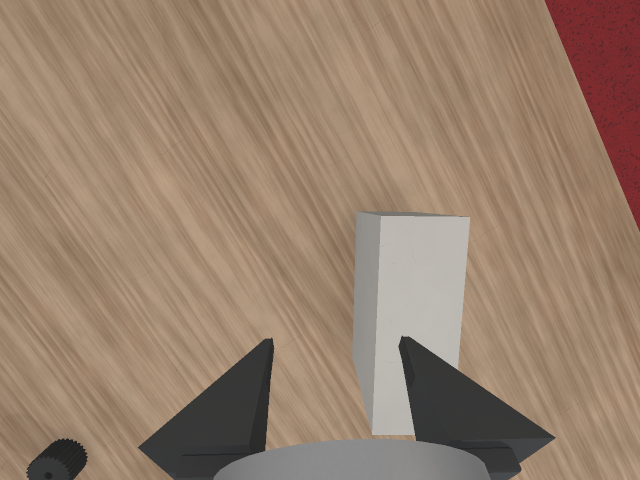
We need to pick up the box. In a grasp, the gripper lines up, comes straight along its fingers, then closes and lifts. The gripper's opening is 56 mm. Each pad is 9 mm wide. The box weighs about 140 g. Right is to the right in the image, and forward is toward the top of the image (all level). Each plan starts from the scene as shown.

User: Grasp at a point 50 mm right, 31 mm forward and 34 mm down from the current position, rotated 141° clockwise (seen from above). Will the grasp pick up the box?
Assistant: No

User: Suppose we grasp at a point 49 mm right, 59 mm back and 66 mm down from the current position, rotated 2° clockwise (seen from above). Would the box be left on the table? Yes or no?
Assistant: No

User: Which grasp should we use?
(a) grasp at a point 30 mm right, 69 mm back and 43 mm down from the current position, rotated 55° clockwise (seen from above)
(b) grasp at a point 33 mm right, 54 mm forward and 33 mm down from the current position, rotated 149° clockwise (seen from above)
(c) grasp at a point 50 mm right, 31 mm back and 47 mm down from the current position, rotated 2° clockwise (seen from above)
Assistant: (c)

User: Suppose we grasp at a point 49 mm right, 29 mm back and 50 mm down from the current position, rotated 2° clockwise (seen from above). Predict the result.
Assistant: It's held firmly, and lifts cleanly.

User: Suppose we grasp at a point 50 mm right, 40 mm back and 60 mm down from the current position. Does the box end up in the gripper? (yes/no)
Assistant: yes

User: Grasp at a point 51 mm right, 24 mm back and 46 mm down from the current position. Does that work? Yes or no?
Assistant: Yes

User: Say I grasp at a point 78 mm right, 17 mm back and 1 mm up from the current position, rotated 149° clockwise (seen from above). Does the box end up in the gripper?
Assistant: No.

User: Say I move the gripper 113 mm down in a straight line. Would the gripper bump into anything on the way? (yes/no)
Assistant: yes

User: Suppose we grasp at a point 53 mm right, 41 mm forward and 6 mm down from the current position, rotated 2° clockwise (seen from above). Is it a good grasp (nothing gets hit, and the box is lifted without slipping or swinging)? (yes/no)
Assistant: no
